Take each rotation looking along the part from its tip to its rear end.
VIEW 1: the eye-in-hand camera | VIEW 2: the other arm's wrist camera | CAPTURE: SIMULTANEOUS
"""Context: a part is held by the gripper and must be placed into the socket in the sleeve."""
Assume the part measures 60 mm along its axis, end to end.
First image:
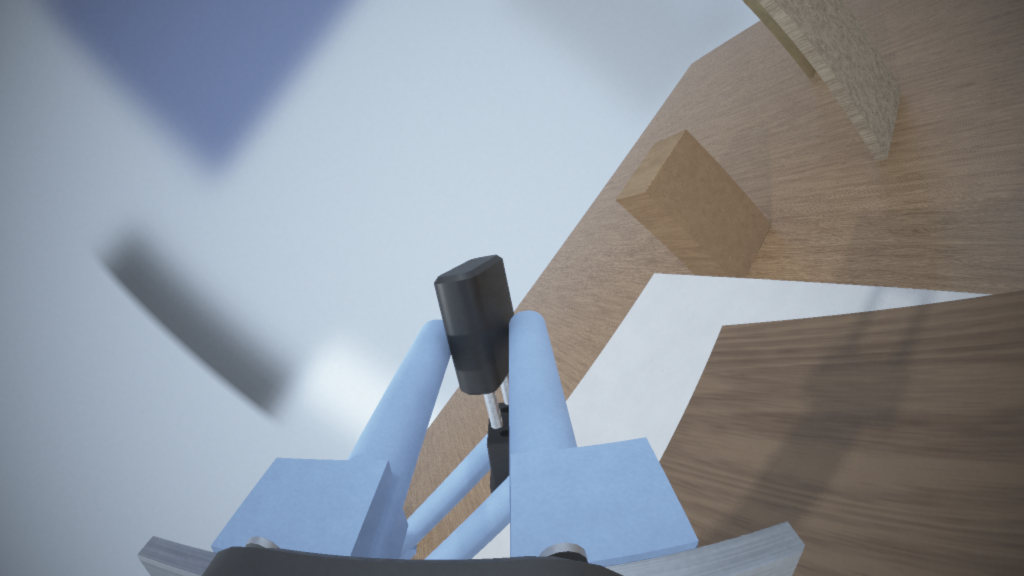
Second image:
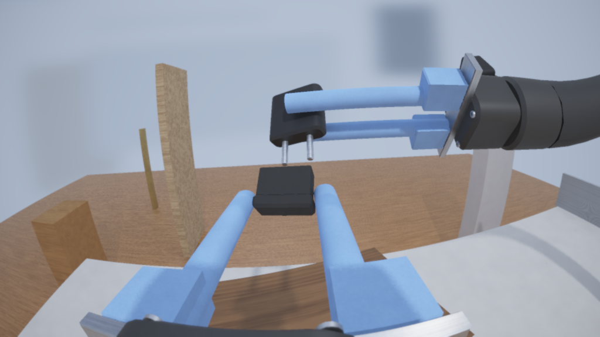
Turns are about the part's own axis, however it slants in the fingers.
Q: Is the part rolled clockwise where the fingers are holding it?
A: No
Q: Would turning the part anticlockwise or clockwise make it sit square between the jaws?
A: Clockwise
